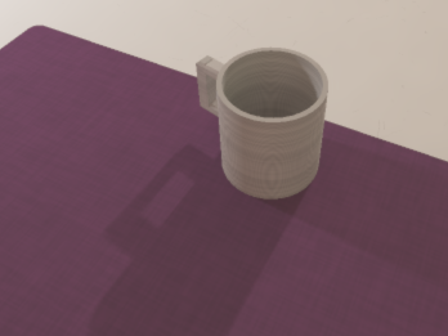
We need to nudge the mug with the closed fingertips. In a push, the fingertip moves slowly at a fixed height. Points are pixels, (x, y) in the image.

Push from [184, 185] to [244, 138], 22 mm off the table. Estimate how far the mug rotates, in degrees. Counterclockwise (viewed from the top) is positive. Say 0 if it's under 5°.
-8
